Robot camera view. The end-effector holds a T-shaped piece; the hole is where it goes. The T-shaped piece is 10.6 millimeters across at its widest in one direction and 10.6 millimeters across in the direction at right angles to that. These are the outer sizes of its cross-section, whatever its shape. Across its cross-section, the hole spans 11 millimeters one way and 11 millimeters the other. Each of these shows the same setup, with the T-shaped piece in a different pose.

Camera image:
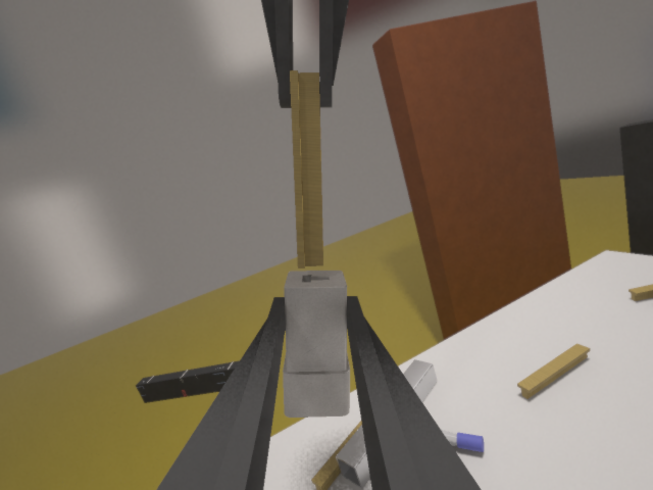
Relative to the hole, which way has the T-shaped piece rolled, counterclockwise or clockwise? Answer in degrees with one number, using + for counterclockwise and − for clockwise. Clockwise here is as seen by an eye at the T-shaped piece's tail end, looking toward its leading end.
-2

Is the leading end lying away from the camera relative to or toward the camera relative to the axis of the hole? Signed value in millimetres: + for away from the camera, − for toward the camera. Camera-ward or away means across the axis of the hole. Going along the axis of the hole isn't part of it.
1.3
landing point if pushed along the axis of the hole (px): [311, 277]
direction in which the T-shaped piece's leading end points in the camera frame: [0.02, 0.97, 0.23]

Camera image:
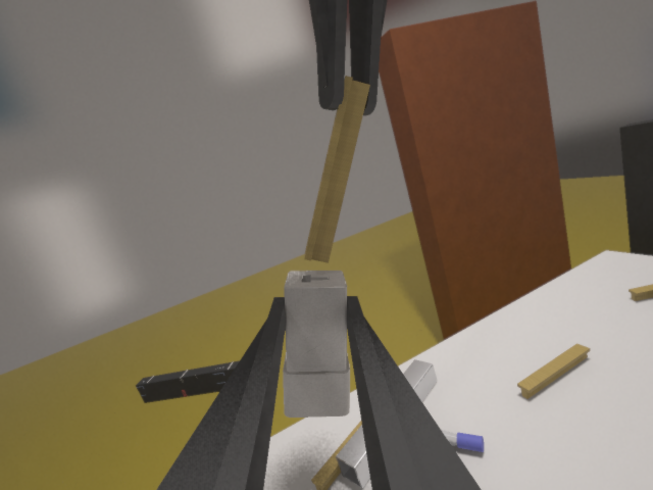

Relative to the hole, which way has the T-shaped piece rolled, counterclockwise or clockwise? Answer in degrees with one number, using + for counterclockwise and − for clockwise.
2

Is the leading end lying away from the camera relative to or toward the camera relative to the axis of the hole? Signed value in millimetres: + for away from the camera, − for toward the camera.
5.0
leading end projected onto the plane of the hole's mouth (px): [316, 274]
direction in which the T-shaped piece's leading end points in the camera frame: [-0.22, 0.96, 0.15]

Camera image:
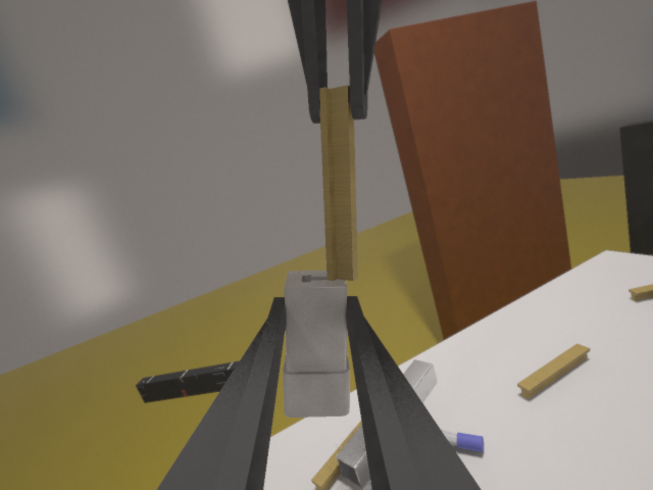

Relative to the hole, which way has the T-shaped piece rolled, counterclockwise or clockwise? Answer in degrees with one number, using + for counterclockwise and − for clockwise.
-32

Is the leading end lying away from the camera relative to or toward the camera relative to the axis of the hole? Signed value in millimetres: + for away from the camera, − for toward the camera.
-1.5
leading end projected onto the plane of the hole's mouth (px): [344, 279]
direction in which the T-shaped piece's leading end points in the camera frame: [0.04, 0.98, 0.19]

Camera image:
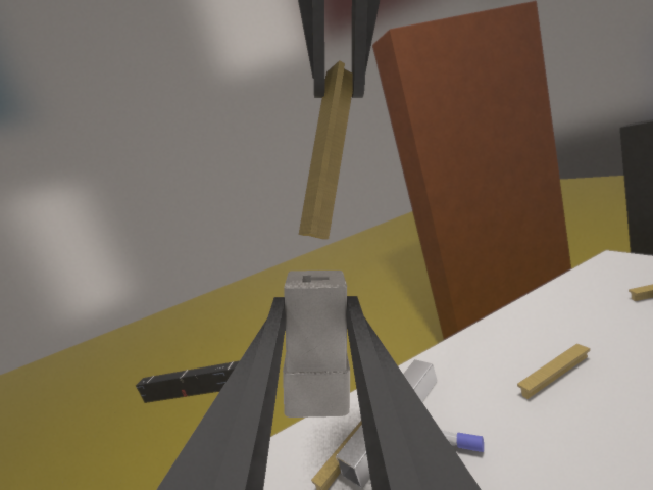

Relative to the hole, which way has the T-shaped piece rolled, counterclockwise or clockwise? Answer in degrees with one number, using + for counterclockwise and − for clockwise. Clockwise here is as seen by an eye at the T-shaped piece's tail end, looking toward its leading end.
28

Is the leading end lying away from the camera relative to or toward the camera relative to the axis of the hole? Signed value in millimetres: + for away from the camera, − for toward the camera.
0.0
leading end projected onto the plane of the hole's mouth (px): [315, 278]
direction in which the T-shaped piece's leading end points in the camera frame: [-0.16, 0.98, -0.11]

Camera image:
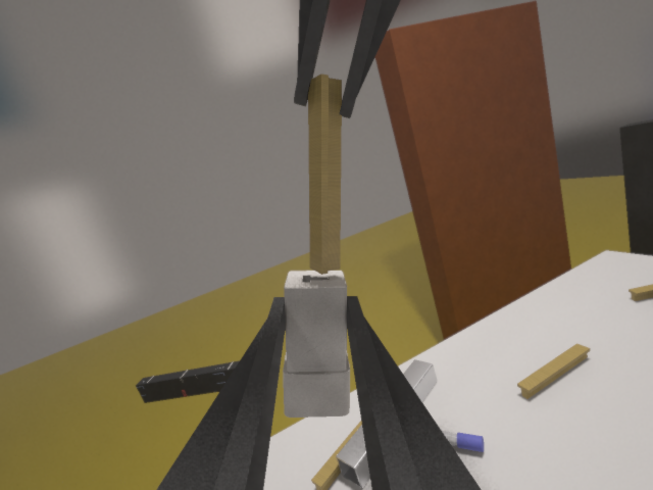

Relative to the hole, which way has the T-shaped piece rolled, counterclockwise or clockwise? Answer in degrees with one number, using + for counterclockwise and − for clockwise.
28
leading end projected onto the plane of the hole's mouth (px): [326, 278]
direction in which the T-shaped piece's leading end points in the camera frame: [0.00, 0.98, 0.21]

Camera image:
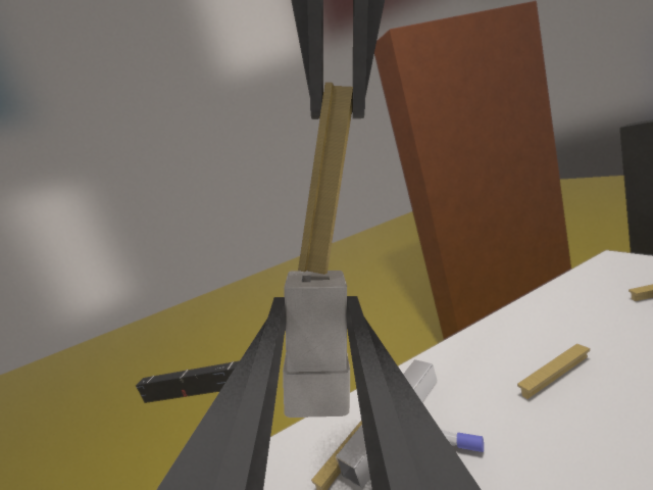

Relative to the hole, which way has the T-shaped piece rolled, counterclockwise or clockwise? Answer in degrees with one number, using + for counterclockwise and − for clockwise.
-17

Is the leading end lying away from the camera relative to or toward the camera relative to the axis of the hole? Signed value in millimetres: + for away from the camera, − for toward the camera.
-2.2
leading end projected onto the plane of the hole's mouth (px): [313, 279]
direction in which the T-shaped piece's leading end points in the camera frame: [-0.15, 0.98, 0.09]

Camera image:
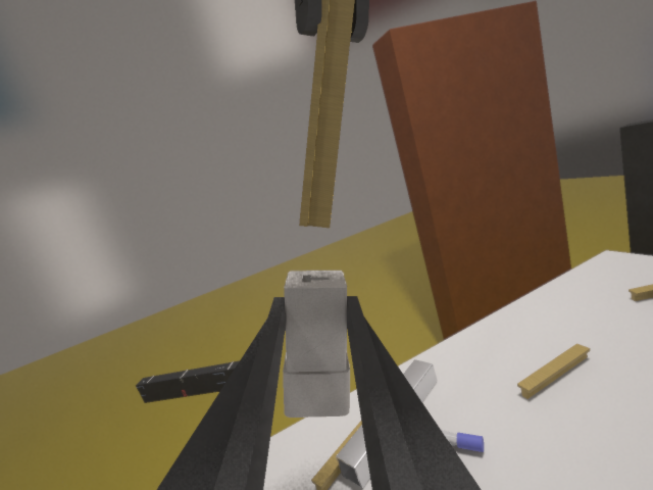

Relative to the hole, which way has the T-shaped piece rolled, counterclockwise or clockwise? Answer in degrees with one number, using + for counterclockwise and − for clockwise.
-4

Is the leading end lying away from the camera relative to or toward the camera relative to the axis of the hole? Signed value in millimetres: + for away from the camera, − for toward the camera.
-18.0
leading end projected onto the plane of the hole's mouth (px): [315, 291]
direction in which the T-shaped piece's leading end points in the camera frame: [-0.11, 0.98, 0.16]

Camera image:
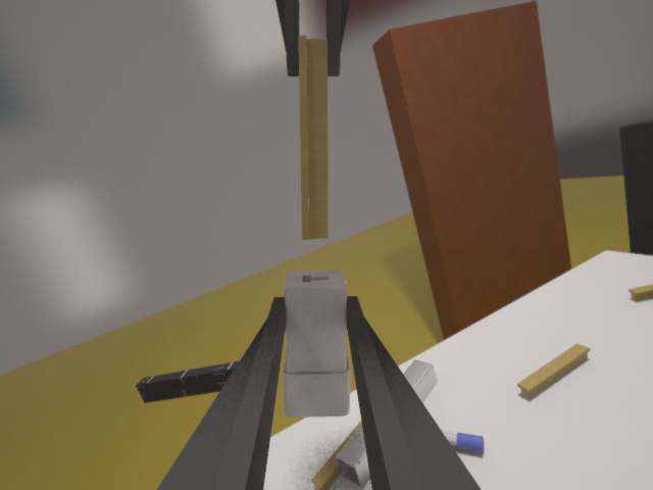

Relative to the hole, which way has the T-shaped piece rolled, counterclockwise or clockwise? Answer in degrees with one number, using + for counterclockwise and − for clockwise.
0

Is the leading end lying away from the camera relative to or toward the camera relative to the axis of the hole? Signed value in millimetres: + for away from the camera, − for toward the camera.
0.0
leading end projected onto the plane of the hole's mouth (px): [315, 278]
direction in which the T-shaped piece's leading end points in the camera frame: [0.00, 0.98, 0.19]
